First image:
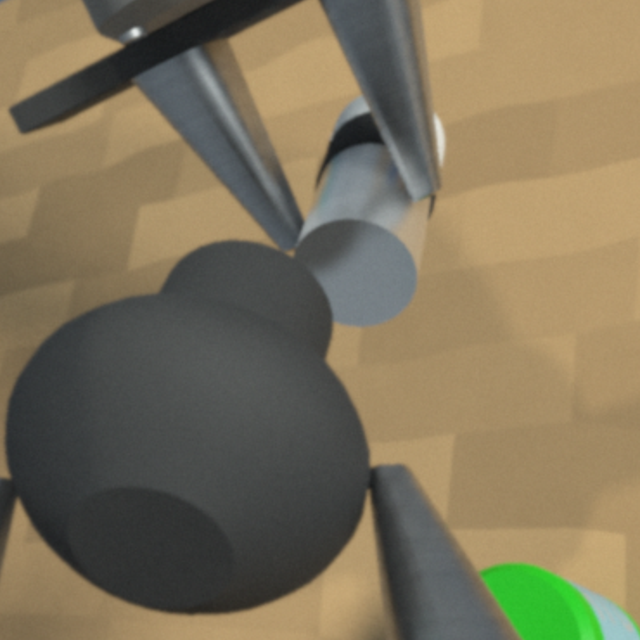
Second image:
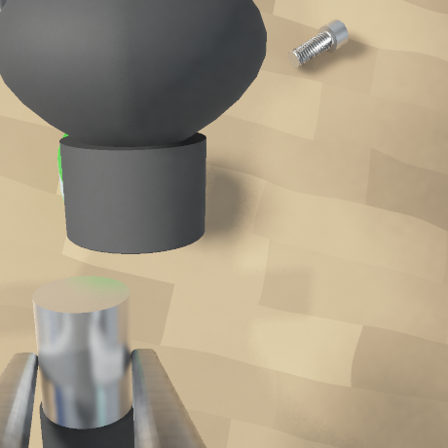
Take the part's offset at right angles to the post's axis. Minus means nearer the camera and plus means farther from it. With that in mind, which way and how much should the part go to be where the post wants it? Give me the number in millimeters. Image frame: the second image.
+9.2 mm
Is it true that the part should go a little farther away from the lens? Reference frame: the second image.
Yes
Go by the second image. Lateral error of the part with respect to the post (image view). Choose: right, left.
Right
